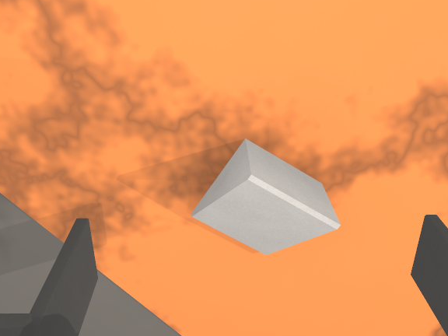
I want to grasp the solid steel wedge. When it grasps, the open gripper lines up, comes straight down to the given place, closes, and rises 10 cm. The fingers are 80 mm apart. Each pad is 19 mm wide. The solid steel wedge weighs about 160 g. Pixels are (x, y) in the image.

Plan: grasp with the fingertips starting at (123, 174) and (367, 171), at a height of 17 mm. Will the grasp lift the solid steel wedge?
No.
